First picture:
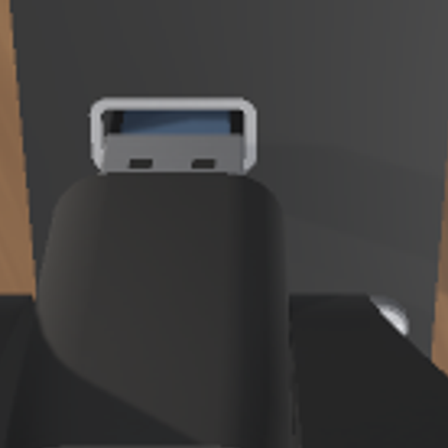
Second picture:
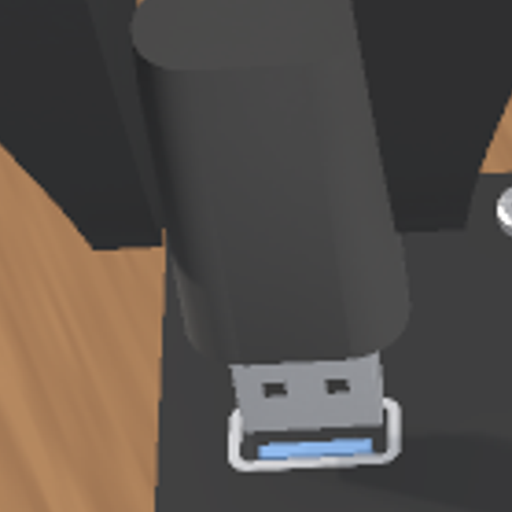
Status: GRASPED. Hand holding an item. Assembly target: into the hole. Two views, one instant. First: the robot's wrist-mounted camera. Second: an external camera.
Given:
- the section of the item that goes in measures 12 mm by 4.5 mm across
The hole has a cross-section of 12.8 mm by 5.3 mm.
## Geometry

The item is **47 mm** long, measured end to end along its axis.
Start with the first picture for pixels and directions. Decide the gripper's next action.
It's lined up and straight, so push it straight in.
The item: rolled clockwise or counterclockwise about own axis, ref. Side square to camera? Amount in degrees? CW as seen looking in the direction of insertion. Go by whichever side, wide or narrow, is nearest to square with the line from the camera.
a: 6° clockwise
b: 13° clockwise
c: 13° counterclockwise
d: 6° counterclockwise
d
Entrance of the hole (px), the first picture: [173, 135]
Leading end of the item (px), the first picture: [175, 156]
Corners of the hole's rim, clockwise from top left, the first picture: [100, 108], [245, 108], [245, 162], [103, 162]
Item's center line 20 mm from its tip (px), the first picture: [164, 277]
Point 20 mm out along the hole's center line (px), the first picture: [163, 250]
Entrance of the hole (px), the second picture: [314, 434]
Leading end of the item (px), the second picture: [313, 409]
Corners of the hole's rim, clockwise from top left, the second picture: [241, 414], [388, 406], [388, 454], [239, 462]
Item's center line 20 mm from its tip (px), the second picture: [287, 255]
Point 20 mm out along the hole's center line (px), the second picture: [289, 281]
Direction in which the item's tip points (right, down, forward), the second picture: [0.07, 0.60, 0.80]
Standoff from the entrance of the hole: 3.6 mm
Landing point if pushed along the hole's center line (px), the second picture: [317, 436]
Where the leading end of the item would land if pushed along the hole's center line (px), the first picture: [177, 138]
